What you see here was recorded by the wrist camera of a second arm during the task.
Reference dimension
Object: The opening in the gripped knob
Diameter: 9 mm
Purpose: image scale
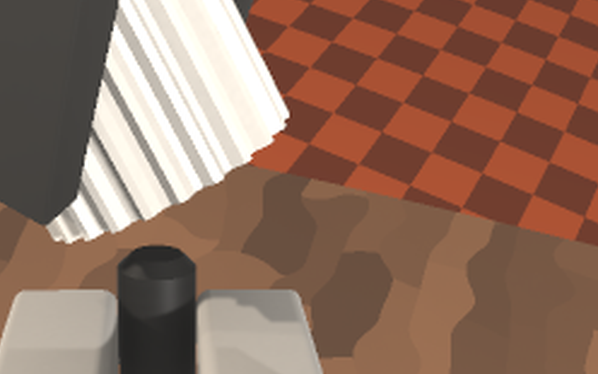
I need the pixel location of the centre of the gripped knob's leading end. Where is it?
[168, 170]
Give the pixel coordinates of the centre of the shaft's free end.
[157, 253]
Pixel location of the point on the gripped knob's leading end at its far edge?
[167, 143]
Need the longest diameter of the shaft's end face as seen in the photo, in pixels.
52 px
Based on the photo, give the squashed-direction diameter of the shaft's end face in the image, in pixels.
17 px
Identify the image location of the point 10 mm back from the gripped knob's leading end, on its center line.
[124, 89]
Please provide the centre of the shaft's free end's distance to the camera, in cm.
10.7 cm
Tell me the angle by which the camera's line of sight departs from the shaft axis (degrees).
71.1°
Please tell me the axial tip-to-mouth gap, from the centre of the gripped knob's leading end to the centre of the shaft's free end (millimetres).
8.7 mm
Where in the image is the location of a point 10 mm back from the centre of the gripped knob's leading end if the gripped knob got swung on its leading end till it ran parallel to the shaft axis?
[168, 78]
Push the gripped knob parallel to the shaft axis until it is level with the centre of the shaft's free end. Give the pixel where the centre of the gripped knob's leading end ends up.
[168, 247]
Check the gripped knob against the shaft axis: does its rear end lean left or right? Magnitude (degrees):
Left, 27.6°
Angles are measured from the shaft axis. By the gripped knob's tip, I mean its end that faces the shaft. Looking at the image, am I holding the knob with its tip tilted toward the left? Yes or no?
No
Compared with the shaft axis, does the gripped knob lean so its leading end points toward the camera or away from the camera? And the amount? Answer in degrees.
Away, 0.4°
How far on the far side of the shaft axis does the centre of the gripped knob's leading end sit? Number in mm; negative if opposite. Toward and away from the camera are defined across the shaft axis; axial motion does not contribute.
1.9
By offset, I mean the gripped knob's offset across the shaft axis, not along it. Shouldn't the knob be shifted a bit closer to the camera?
Yes
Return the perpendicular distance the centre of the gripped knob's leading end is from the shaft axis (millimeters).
2.3 mm
